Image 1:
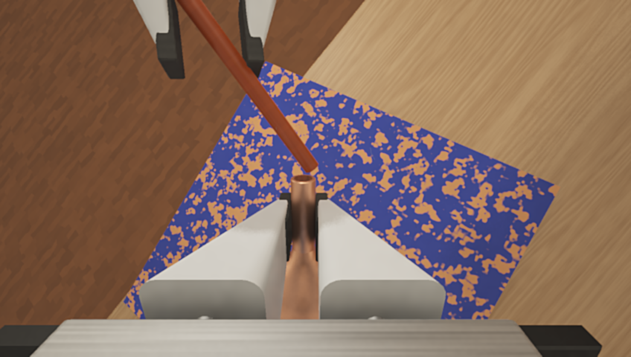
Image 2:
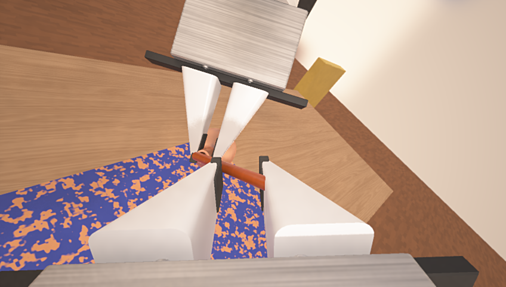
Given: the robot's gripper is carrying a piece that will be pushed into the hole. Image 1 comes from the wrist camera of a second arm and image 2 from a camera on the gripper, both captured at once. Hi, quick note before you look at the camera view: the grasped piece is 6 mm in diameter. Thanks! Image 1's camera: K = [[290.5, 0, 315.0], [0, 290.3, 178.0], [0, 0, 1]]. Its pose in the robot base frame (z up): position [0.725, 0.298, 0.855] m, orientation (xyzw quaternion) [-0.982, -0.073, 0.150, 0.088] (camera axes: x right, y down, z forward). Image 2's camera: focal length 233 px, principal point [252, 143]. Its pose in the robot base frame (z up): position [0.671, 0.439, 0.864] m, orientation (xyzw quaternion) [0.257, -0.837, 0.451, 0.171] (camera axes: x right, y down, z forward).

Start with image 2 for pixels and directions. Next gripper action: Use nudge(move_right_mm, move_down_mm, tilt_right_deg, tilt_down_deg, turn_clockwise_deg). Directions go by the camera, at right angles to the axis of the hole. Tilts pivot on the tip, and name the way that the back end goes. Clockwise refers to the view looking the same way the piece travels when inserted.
nudge(3.2, 1.1, -34, -3, 0)
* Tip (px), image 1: [311, 167]
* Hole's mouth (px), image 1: [303, 178]
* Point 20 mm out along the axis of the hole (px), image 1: [302, 126]
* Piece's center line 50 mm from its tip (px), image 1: [224, 49]
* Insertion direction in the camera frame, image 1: [-0.01, 0.94, 0.34]
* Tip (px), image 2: [196, 156]
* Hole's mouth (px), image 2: [202, 156]
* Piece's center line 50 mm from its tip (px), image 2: [233, 170]
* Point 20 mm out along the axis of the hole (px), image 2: [195, 160]
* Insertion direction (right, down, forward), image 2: [-0.02, -0.07, 1.00]
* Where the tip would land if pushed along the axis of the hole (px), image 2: [197, 155]
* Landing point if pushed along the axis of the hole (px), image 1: [311, 178]

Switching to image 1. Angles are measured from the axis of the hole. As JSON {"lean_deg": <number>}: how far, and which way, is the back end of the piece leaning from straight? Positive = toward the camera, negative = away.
{"lean_deg": 7}

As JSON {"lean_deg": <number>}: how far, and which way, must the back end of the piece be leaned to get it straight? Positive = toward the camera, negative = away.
{"lean_deg": -7}
